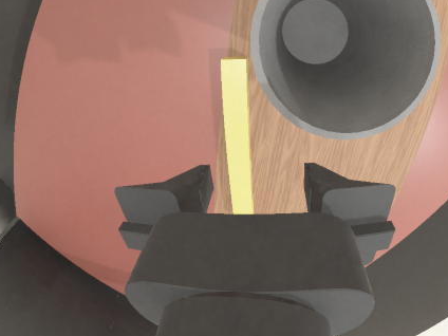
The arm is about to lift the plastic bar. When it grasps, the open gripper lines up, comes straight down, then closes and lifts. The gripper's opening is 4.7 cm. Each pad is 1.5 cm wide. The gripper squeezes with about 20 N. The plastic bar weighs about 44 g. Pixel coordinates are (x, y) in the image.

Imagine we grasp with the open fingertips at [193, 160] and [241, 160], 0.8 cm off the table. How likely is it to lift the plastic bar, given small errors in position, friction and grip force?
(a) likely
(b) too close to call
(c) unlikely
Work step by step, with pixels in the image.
Way in: a finger hits the plastic bar at [240, 156].
Answer: c
